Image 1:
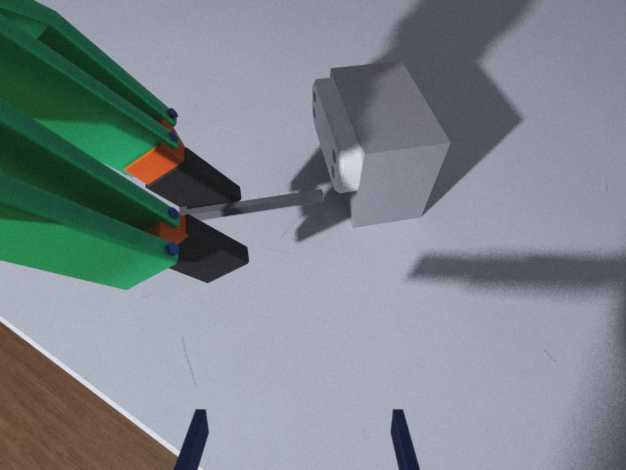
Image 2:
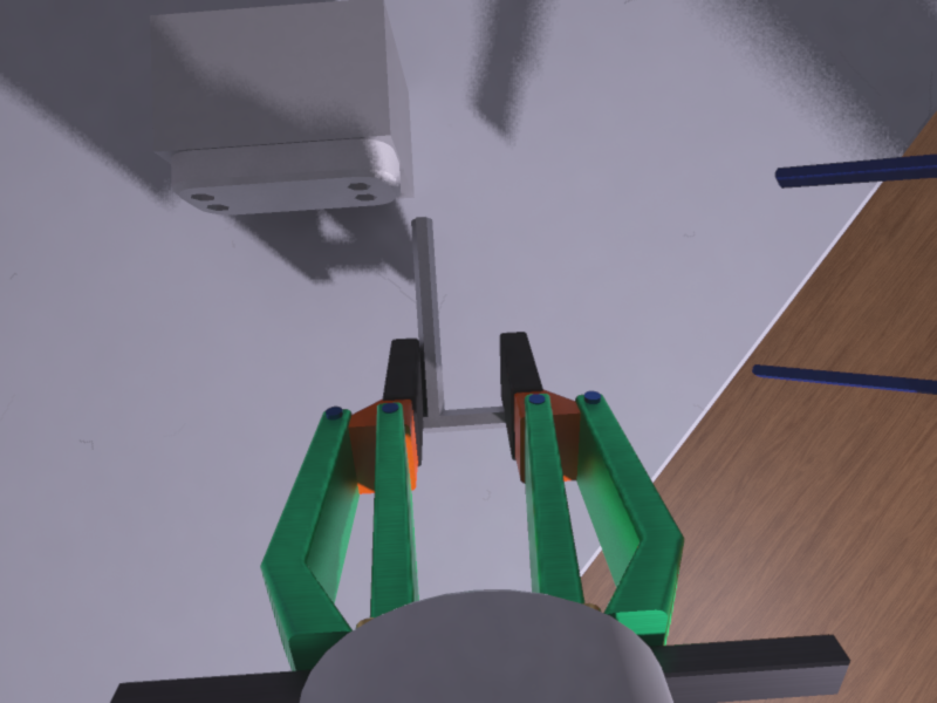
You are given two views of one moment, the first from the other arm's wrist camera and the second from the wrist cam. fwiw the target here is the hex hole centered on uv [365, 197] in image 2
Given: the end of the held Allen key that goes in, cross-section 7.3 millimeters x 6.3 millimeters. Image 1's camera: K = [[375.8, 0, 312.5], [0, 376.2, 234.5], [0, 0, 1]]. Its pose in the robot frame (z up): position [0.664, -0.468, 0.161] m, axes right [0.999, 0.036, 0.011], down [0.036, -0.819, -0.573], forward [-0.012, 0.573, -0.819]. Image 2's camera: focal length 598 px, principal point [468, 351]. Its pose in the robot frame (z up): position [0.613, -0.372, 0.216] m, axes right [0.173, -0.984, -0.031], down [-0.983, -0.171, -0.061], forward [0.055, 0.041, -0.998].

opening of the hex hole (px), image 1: [333, 171]
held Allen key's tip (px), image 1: [322, 195]
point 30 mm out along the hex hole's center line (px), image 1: [279, 179]
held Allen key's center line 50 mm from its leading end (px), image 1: [224, 210]
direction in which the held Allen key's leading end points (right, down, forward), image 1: [0.98, -0.16, 0.13]
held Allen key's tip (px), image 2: [421, 219]
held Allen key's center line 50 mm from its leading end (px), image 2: [431, 364]
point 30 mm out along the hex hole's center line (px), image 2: [370, 281]
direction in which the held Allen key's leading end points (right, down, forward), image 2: [-0.07, -1.00, 0.06]
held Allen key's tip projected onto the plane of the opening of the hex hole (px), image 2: [420, 189]
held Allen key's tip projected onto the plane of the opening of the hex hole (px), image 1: [342, 192]
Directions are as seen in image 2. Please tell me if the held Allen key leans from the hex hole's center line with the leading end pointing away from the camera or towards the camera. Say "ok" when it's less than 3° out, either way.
ok
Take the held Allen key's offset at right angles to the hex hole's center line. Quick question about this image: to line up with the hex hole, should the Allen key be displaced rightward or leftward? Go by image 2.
It should be displaced leftward.
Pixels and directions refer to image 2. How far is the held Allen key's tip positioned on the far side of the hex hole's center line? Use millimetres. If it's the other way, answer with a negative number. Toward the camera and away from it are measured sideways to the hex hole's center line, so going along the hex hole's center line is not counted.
-7.1
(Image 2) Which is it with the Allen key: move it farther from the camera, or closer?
Move it farther from the camera, 7.1 mm.
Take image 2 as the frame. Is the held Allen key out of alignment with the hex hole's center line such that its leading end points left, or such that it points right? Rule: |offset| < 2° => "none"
none
